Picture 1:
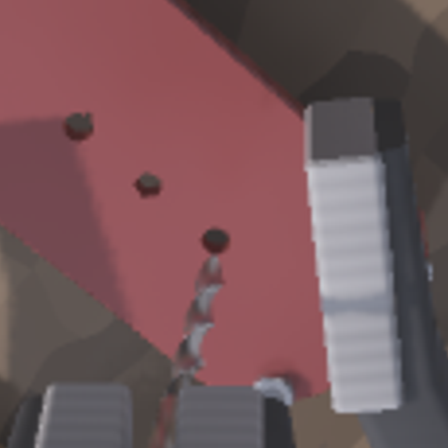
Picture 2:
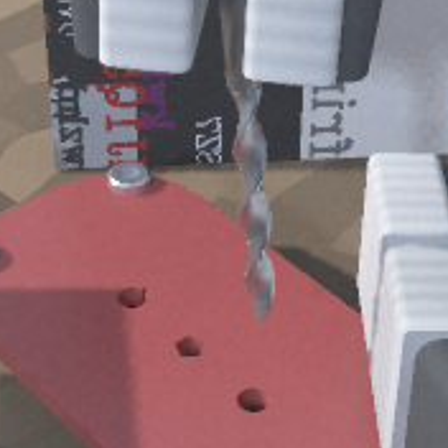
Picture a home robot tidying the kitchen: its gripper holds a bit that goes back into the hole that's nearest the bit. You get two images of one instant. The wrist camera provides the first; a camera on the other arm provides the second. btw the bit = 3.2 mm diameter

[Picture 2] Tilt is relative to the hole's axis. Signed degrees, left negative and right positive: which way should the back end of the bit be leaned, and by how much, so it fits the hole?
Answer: +4.8°
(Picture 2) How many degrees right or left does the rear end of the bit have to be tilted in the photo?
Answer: 4.8° right.
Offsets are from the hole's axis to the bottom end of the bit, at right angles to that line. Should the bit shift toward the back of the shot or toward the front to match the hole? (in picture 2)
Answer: Toward the front
